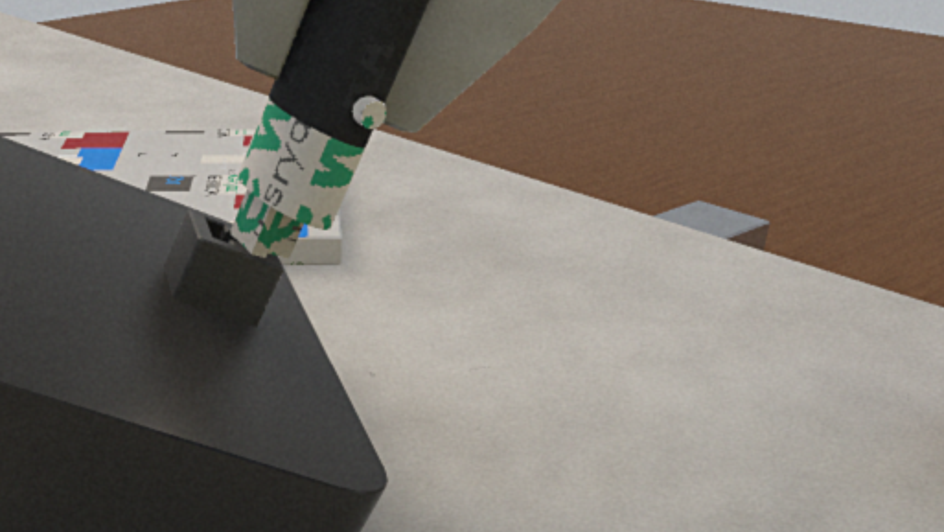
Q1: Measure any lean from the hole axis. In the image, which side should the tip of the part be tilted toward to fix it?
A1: Left

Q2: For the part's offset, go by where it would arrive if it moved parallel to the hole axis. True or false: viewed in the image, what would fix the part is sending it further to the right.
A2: False

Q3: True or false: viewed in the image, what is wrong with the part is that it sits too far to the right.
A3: True
